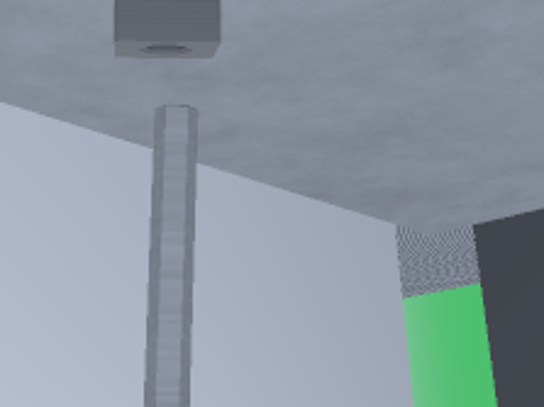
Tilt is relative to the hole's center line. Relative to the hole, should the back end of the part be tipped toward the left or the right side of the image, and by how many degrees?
Toward the right side, 2 degrees
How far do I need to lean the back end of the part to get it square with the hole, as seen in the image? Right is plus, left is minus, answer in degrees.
2°
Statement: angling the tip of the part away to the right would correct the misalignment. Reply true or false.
false
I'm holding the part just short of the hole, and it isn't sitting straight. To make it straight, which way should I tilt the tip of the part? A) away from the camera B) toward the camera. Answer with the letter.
B
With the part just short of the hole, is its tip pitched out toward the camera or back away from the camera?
Back away from the camera
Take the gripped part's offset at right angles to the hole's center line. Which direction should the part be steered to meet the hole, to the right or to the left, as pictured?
It should be steered to the left.
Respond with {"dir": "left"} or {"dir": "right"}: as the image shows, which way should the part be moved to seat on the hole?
{"dir": "left"}
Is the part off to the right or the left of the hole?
It's off to the right.
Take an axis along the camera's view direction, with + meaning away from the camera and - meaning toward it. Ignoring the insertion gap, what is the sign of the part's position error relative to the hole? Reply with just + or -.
-
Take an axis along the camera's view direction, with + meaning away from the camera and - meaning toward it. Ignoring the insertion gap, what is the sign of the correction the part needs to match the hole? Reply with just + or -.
+
